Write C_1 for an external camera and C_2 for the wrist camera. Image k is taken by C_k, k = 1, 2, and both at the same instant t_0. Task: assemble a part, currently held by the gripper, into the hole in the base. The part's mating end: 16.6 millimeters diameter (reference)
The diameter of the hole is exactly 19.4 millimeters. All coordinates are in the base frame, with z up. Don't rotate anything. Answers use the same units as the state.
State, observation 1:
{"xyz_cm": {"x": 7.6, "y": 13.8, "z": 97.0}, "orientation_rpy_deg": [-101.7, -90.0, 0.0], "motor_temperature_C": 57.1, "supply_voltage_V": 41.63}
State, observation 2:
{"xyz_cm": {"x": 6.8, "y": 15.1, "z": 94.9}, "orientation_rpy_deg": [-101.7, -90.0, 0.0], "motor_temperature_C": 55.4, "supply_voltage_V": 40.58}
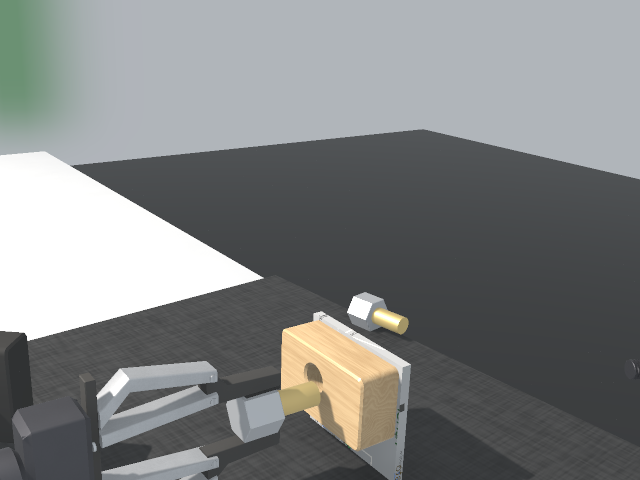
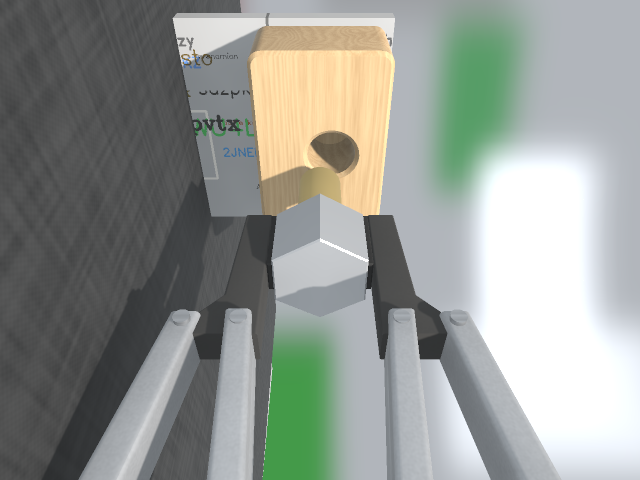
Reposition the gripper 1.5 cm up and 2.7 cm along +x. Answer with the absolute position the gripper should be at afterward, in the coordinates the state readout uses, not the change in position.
{"x": 9.5, "y": 15.1, "z": 96.4}
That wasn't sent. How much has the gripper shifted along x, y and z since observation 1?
{"x": -0.8, "y": 1.3, "z": -2.1}
